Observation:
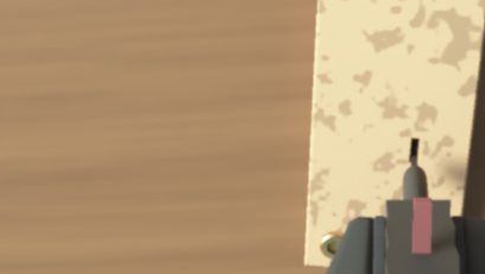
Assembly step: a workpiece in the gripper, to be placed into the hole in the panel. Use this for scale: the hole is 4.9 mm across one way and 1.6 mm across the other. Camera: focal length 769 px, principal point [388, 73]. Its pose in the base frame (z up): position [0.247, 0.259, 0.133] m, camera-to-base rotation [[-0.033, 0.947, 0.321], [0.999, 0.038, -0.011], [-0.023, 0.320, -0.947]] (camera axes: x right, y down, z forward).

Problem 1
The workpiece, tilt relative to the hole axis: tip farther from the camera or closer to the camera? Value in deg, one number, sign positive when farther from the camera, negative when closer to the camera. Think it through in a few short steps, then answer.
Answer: If it were straight, the workpiece would be seen about 26° from end-on
It's seen about 28° from end-on
Its rear end leans 28 - 26 = 2° farther from the camera, so its tip points closer to the camera
Answer: -2

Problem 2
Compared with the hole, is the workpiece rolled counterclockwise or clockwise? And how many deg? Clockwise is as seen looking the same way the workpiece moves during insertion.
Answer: counterclockwise, 4 degrees

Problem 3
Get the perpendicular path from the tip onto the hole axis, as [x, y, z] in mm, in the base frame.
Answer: [-1.1, 0.1, 0.0]

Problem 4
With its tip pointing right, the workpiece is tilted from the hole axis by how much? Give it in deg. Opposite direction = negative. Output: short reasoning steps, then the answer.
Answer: Tip at [413, 167]
20 mm back along its center line: [417, 229]
If it were straight, that would be at [414, 225]
The difference has a component of 2.9 px right
At about 6.61 px/mm, that's 2.9 / 6.61 = 0.4 mm
Its rear end leans asin(0.4 / 20) = 1° that way, so its tip points left
Answer: -1

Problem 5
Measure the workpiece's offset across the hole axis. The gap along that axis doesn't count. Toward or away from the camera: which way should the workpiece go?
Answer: Toward the camera

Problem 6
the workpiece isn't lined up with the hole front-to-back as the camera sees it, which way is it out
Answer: back, away from the camera
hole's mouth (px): [414, 150]
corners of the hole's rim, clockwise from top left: [411, 137], [420, 138], [417, 163], [409, 162]
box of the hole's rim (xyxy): [409, 137, 420, 163]
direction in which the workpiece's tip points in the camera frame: [0.00, -0.36, 0.93]
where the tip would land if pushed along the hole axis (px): [413, 156]
